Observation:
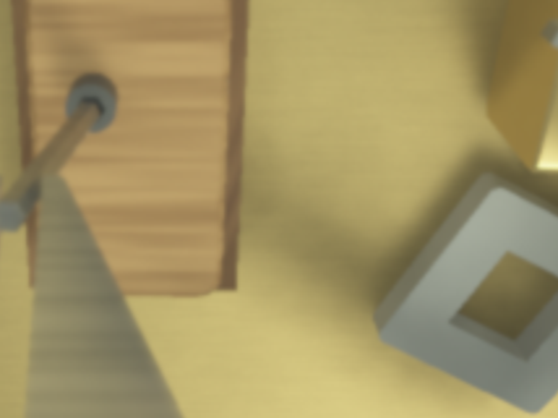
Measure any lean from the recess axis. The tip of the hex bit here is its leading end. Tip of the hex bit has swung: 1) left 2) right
2

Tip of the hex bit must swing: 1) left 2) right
1

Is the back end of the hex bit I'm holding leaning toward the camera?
Yes.
